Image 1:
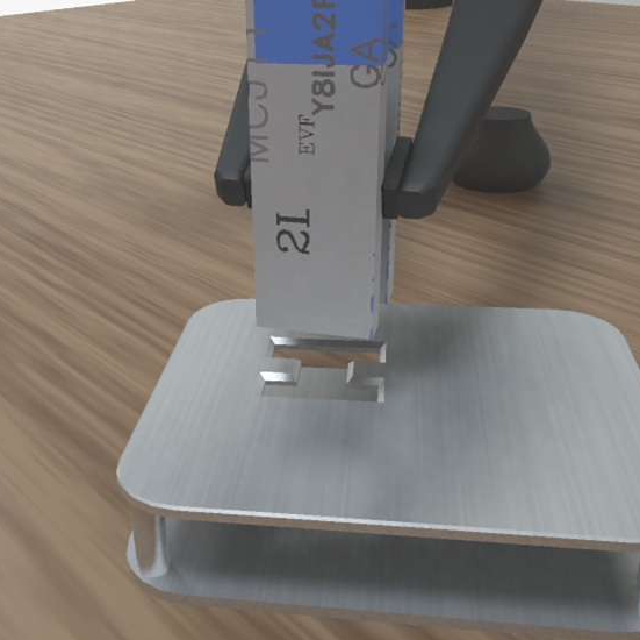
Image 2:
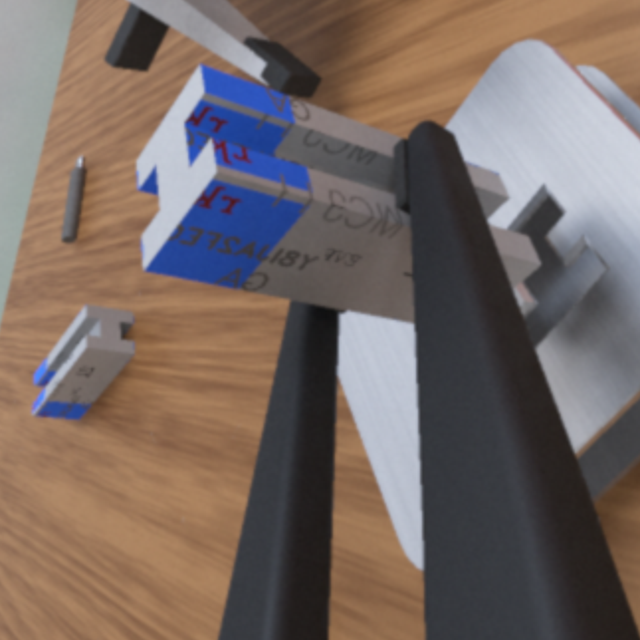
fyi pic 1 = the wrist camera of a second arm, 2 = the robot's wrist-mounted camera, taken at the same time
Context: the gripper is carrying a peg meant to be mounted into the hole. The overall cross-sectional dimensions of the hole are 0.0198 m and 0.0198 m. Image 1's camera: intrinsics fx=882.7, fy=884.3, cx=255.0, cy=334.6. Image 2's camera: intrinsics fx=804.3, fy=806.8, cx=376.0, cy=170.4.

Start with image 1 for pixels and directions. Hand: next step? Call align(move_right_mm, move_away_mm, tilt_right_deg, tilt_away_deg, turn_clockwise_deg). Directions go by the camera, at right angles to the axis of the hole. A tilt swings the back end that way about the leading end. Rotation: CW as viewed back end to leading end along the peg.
align(-0.6, 1.3, 0, 0, -9)

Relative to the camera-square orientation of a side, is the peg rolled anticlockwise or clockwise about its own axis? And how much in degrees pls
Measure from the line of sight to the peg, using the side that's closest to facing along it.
13° clockwise
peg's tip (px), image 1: [326, 308]
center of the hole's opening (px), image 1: [323, 367]
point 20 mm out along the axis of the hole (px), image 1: [323, 262]
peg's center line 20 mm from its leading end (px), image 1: [327, 194]
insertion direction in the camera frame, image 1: [0.03, 0.89, 0.45]
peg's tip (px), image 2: [480, 252]
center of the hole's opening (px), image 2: [535, 268]
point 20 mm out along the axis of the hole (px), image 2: [451, 245]
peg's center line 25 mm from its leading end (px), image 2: [361, 219]
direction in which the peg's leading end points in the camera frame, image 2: [0.78, 0.25, 0.57]
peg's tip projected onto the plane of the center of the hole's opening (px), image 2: [530, 266]
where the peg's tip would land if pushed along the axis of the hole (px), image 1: [326, 371]
